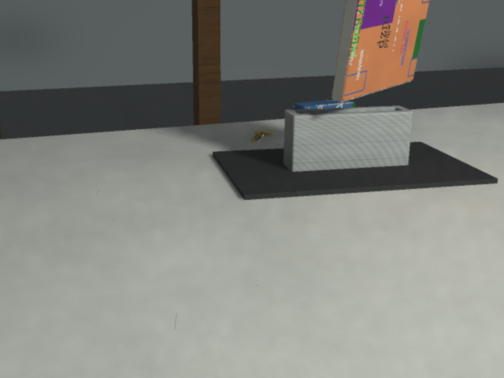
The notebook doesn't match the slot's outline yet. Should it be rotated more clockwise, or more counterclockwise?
It should be rotated more clockwise.

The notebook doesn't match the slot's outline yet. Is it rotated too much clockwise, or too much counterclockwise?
It's rotated too much counterclockwise.

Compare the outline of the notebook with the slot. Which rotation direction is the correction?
Clockwise

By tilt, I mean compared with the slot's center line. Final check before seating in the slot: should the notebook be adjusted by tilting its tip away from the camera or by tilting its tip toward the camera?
It should be adjusted by tilting its tip 12° toward the camera.

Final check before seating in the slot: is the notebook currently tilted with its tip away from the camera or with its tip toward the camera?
It is tilted with its tip 12° away from the camera.

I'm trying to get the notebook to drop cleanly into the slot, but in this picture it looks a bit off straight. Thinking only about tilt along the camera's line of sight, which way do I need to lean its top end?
Away from the camera

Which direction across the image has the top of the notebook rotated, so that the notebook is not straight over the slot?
Right

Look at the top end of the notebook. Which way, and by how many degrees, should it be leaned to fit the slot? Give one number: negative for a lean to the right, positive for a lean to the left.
+6°

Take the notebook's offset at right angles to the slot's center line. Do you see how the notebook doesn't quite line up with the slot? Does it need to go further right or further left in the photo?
It needs to go further left.

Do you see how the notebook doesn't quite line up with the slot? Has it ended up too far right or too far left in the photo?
It's ended up too far right.

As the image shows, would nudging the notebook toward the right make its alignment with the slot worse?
Yes
